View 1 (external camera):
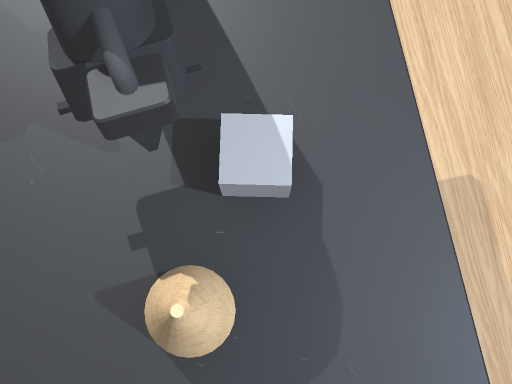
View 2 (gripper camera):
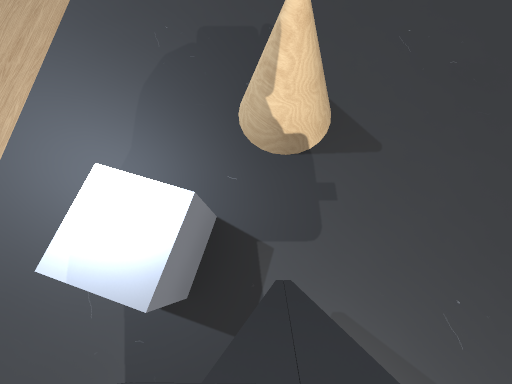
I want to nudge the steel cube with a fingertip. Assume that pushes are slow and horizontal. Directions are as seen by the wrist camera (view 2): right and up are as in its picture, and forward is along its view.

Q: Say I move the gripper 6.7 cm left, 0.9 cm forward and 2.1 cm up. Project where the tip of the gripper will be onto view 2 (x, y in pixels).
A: [151, 237]

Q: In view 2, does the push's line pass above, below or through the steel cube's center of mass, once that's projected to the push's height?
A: Through it

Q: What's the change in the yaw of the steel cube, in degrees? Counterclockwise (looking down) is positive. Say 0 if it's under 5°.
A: 0
